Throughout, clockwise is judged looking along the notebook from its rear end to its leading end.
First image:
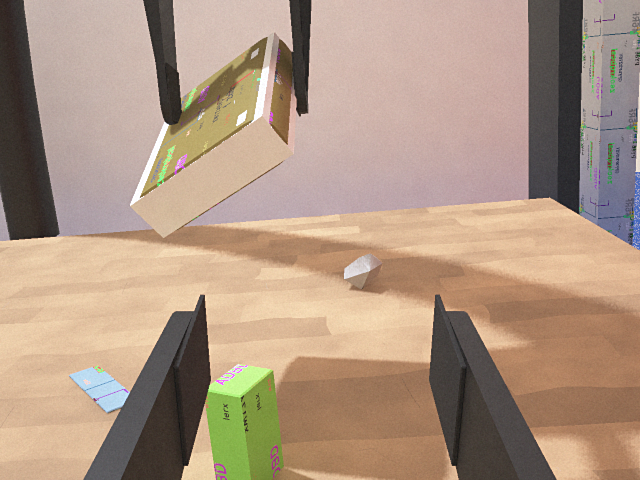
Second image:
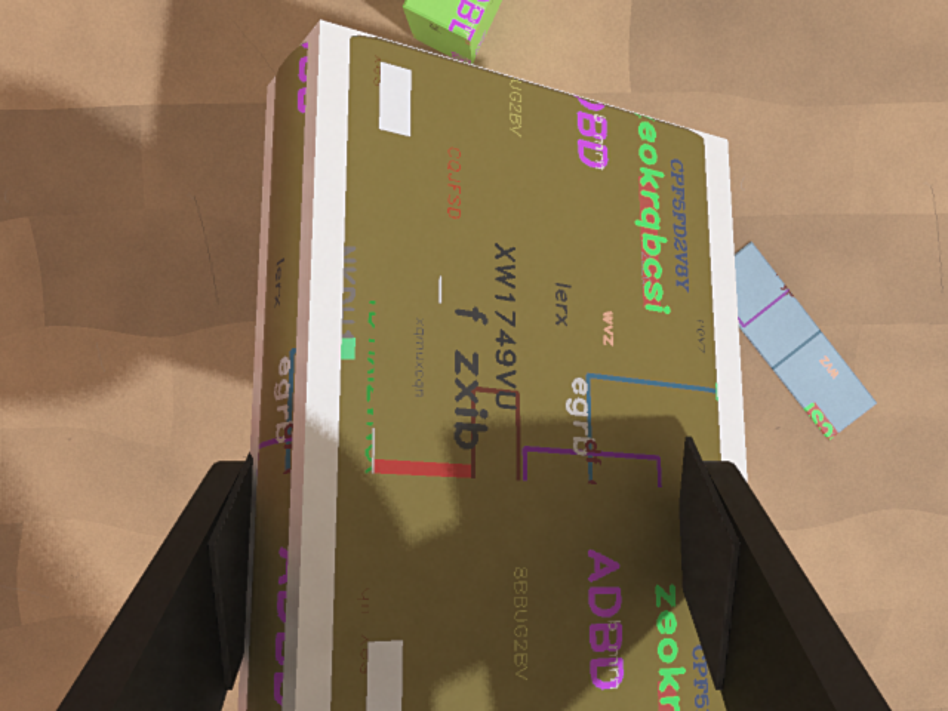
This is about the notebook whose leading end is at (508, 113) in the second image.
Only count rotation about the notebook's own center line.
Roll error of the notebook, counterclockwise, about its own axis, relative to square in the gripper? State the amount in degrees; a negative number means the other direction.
-30
